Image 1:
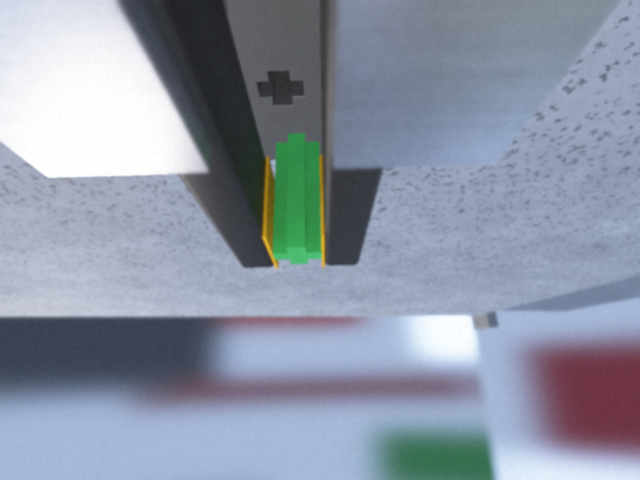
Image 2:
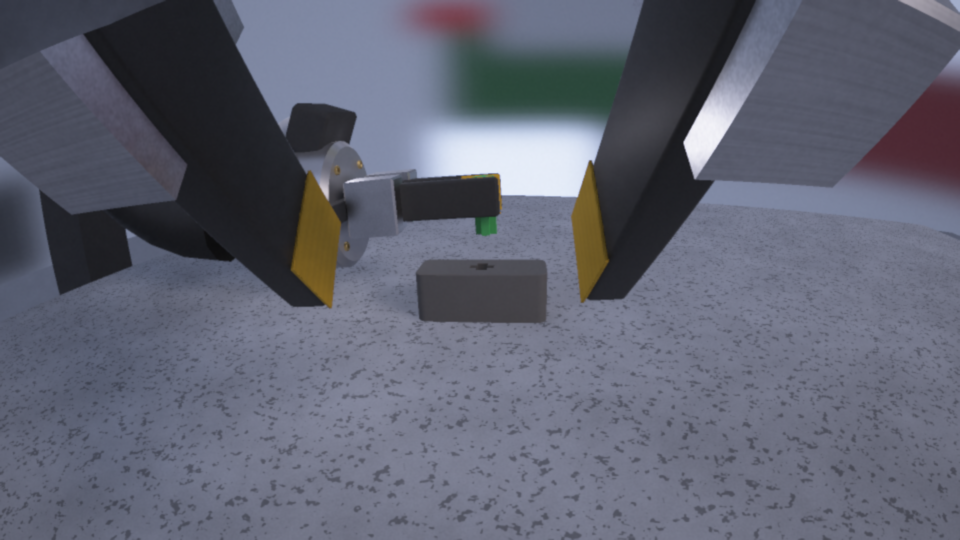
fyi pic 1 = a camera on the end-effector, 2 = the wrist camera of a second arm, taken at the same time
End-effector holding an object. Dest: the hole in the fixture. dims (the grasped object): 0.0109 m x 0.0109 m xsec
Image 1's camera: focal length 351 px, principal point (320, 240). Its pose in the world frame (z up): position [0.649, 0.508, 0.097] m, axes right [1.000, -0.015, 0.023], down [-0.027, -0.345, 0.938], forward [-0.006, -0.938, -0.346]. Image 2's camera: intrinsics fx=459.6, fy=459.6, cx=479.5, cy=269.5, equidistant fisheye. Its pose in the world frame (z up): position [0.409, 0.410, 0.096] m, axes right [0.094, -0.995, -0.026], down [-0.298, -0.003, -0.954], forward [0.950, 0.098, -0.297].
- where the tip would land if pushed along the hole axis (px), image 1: (298, 95)
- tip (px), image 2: (486, 233)
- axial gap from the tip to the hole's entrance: 16.8 mm
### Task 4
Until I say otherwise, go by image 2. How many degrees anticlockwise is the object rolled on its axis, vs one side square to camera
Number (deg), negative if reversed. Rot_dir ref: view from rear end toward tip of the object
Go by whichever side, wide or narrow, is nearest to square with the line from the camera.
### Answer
-5
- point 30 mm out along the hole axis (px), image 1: (279, 187)
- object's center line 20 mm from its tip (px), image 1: (298, 216)
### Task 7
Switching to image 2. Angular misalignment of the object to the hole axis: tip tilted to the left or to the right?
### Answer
right
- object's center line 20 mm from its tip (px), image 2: (484, 195)
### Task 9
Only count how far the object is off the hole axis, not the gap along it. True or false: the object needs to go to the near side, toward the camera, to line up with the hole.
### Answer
True
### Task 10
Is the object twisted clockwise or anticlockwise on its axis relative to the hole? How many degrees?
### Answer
0°
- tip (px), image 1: (298, 147)
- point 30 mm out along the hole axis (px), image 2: (480, 210)
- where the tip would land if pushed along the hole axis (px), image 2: (487, 264)
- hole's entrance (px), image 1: (281, 89)
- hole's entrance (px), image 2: (482, 266)
